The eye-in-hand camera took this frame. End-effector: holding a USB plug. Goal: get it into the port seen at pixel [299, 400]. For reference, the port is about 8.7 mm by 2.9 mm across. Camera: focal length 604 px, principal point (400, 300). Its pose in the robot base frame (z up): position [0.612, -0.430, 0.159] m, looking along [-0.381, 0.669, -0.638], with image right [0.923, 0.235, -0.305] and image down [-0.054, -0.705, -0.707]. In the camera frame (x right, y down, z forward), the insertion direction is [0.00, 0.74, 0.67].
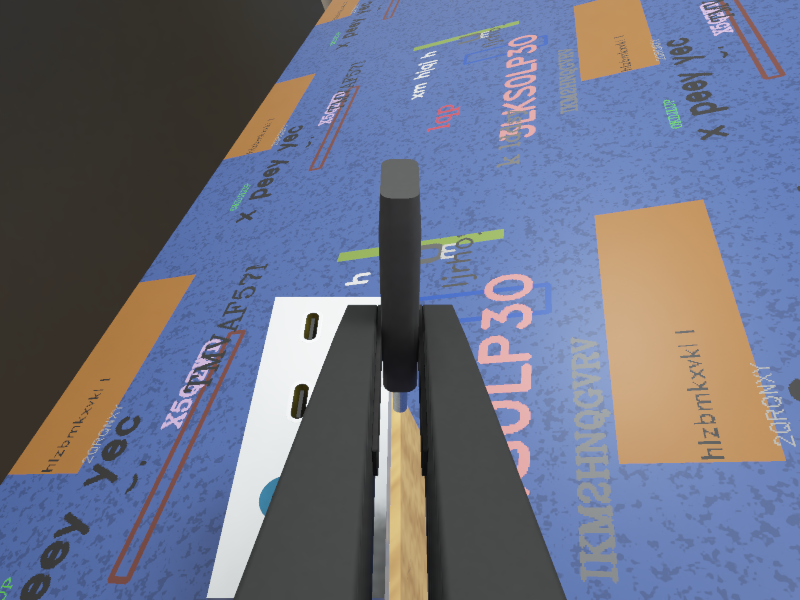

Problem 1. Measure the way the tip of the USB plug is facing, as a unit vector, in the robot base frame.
[-0.30, -0.08, -0.95]

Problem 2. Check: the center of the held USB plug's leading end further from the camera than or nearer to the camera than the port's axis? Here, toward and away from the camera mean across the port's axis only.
Nearer

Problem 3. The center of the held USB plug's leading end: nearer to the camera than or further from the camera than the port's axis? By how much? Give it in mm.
Nearer, 8.0 mm

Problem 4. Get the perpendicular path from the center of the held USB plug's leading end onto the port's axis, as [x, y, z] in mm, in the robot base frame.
[-19.3, 0.7, 5.9]

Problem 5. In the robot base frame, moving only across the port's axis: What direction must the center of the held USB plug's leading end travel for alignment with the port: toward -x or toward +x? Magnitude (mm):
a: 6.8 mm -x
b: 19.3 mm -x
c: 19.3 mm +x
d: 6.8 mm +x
b
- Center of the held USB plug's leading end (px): (400, 394)
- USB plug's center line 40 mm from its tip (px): (399, 204)
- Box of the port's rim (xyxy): [290, 383, 308, 418]
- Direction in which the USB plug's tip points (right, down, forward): [0.00, 0.74, 0.67]
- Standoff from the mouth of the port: 8.6 mm
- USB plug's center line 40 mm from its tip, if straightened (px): (400, 204)
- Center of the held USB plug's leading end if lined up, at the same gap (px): (294, 371)
